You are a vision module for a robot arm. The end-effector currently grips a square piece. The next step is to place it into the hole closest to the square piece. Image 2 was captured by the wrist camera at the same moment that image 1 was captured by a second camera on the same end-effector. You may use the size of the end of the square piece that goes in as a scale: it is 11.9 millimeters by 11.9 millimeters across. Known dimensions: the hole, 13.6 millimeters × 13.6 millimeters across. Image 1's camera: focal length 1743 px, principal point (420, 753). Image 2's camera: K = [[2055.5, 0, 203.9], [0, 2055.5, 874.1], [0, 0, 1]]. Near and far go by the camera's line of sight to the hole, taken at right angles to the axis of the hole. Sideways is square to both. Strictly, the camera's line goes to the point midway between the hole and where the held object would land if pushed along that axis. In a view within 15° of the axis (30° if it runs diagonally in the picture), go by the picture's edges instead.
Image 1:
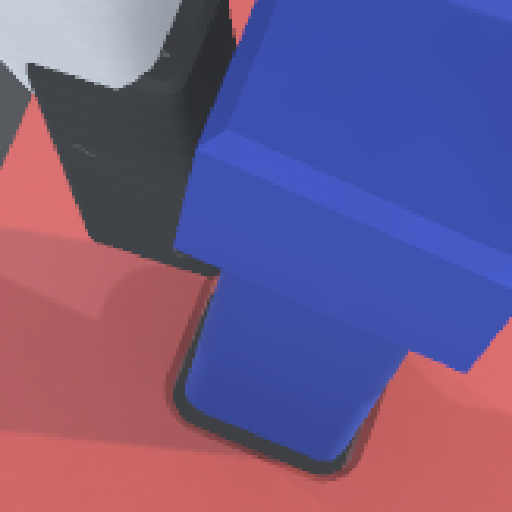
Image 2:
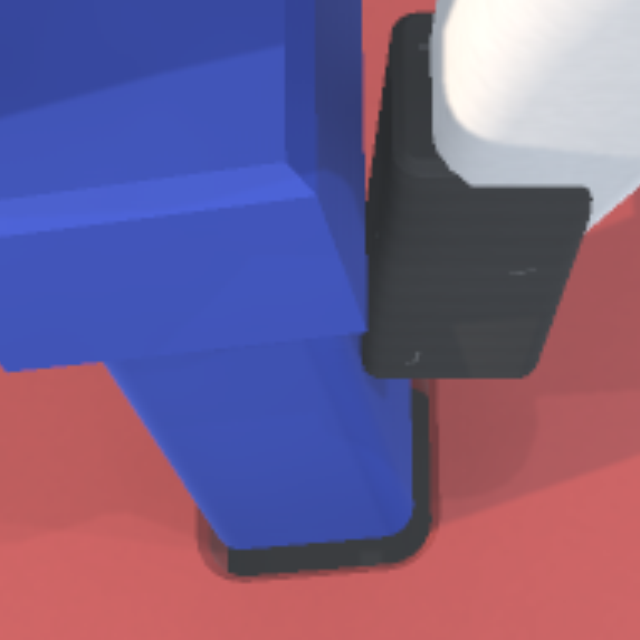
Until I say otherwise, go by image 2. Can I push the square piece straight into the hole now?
Yes. It's lined up and straight, so guide it straight in.

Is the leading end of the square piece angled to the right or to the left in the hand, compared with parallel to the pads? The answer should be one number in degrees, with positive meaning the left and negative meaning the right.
-14

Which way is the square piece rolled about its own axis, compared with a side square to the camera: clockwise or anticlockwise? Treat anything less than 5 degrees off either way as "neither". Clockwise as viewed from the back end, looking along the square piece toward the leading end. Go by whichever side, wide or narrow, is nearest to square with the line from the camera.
clockwise
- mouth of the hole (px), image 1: (286, 362)
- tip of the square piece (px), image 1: (287, 360)
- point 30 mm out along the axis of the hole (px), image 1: (369, 182)
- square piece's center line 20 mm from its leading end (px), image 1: (338, 250)
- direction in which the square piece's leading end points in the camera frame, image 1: [-0.23, 0.11, 0.97]
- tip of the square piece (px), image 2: (312, 448)
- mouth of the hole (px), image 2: (316, 459)
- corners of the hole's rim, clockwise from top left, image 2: (206, 367), (426, 342), (431, 557), (206, 576)
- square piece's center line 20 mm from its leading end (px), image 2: (235, 291)
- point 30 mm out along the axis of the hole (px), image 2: (192, 206)
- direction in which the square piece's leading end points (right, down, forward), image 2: [0.24, 0.20, 0.95]
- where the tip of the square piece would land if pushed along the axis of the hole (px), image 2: (315, 455)
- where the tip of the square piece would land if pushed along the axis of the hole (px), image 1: (285, 365)

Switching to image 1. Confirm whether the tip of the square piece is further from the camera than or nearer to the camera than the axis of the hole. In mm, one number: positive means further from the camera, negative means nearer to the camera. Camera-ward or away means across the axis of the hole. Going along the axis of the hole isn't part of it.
-0.3

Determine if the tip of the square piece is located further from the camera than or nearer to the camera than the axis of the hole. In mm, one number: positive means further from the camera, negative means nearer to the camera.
-0.3
